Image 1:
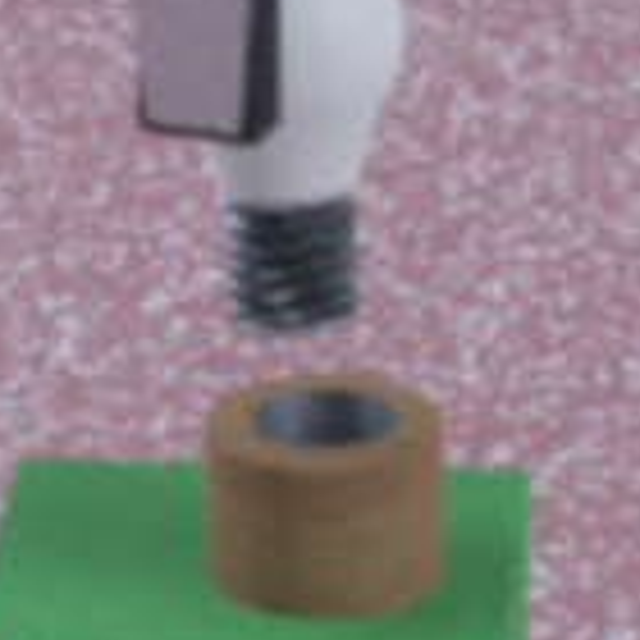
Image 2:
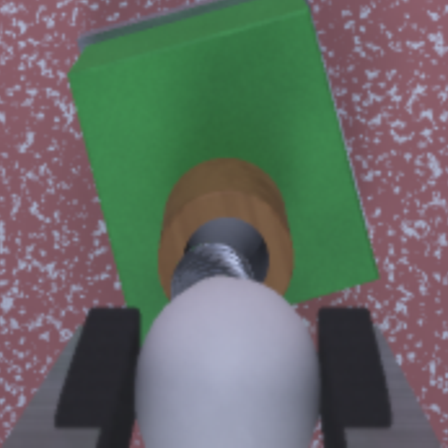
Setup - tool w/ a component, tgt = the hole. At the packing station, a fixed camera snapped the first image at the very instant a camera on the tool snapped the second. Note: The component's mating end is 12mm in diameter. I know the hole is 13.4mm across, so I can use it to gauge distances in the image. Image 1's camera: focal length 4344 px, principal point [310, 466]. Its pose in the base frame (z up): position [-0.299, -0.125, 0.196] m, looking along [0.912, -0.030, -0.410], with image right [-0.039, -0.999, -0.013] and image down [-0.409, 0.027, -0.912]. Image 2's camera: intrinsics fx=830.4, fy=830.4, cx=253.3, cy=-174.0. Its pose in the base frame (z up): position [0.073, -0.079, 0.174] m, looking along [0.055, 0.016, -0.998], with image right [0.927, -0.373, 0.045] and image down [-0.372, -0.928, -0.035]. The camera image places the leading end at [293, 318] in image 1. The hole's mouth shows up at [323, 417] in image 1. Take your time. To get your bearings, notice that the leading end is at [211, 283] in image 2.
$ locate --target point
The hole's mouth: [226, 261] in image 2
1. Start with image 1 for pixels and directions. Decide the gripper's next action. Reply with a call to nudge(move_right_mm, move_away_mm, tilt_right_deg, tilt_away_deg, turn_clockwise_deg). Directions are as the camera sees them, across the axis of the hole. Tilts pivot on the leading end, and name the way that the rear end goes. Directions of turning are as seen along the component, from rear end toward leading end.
nudge(2.4, 1.4, 2, -5, 0)
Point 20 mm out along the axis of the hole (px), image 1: [320, 205]
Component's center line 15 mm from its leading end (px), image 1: [285, 150]
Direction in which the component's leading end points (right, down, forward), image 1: [0.04, 0.95, 0.32]
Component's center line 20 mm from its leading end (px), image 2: [224, 358]
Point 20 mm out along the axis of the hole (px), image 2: [227, 336]
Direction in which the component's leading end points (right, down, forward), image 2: [-0.12, 0.10, 0.99]
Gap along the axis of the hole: 10 mm
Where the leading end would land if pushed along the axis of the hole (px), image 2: [212, 249]
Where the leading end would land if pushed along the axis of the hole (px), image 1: [295, 424]

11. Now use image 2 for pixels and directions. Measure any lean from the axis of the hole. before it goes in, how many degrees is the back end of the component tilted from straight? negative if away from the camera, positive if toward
+4°

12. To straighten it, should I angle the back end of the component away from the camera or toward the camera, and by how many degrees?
Away from the camera, 4 degrees
